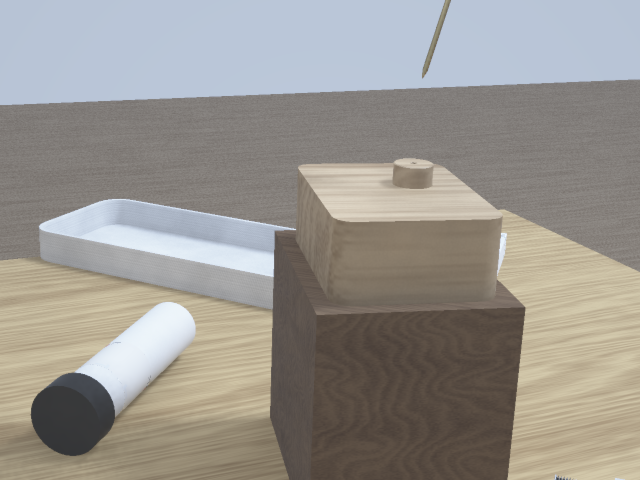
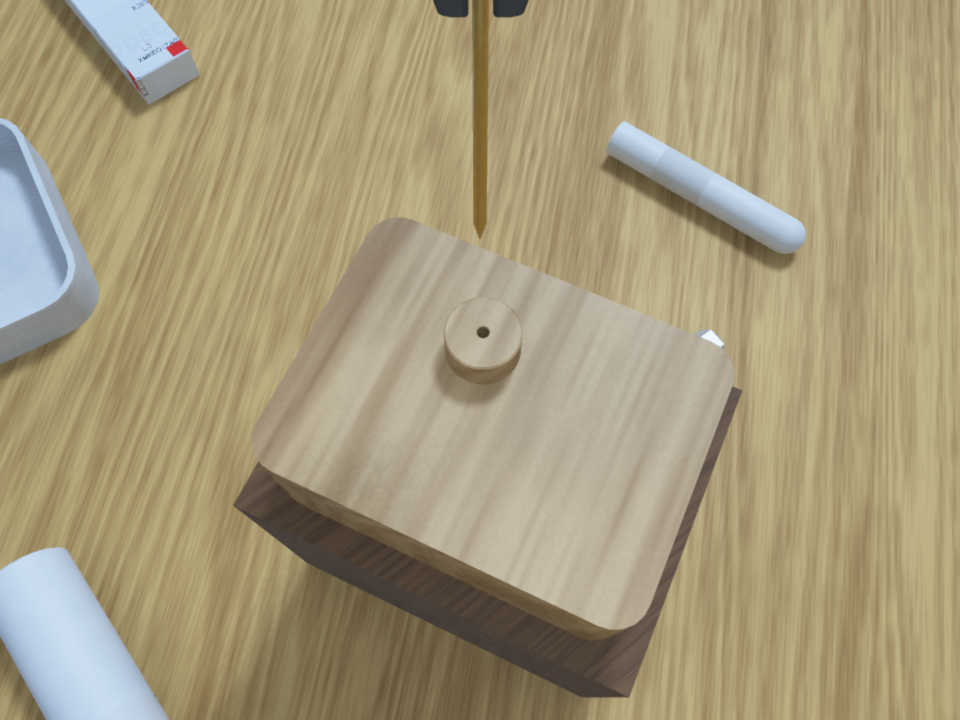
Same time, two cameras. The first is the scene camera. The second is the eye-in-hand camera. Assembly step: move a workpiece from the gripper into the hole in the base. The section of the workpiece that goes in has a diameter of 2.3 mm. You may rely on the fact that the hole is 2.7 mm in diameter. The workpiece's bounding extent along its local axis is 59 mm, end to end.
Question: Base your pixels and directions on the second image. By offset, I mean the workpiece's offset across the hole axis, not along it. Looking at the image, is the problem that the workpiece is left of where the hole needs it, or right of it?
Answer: It's left of it.
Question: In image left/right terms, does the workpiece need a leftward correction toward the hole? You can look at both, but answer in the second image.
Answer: No
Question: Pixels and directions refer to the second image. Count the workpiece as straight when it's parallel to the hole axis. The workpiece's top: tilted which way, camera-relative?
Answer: Away from the camera.
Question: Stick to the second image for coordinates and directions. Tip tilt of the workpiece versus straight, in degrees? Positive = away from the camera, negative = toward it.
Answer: -19°
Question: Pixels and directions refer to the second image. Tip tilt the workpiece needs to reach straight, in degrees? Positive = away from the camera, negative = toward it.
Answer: +19°
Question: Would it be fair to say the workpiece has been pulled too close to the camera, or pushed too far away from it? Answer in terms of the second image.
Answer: pushed
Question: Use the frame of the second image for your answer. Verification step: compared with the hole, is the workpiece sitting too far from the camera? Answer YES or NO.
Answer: YES
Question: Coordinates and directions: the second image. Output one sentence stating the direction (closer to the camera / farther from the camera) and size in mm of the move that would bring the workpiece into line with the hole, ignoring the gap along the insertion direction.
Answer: Move it 2 mm closer to the camera.
